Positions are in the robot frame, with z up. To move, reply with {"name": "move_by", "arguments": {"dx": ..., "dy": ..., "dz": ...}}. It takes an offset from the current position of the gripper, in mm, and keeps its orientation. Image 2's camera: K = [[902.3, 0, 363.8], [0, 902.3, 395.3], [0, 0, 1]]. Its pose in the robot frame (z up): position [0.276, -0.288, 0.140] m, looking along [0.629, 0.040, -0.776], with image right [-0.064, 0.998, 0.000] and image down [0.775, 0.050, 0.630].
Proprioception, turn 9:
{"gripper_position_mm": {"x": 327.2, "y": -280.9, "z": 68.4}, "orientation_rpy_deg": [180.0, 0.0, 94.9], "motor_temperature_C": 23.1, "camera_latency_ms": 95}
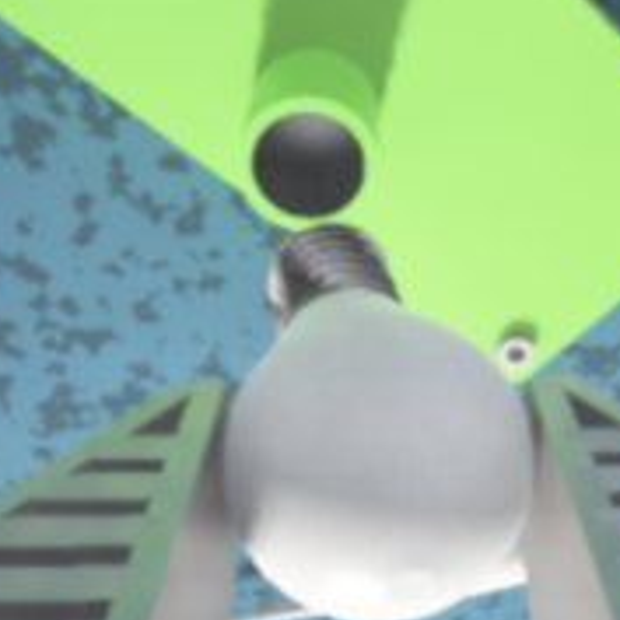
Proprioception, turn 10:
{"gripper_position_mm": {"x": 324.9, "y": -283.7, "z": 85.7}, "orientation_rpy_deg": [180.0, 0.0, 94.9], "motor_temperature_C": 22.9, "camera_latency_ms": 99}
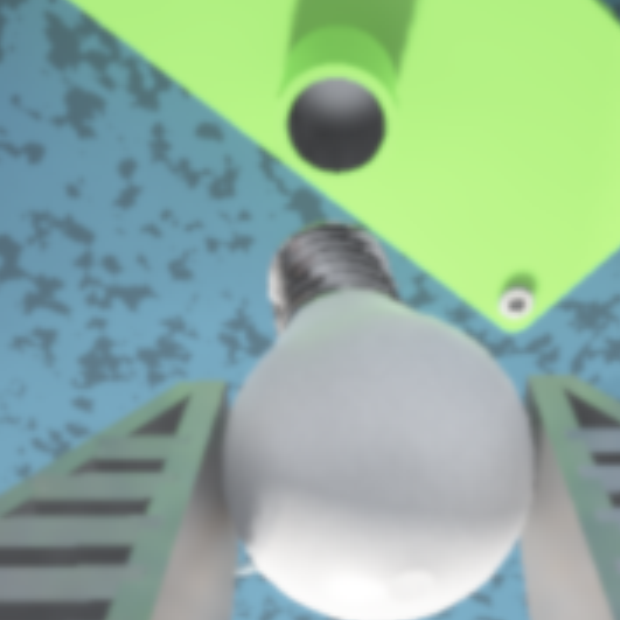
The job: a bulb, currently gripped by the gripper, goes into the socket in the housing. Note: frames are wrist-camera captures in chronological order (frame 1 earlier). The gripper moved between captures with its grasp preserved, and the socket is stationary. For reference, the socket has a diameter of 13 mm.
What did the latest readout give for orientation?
[180.0, 0.0, 94.9]
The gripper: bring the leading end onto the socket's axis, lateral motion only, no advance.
{"name": "move_by", "arguments": {"dx": 0.0, "dy": 0.0, "dz": 0.0}}
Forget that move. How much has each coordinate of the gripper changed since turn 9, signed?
{"x": -2.3, "y": -2.8, "z": 17.3}
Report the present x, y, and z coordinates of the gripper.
{"x": 324.9, "y": -283.7, "z": 85.7}
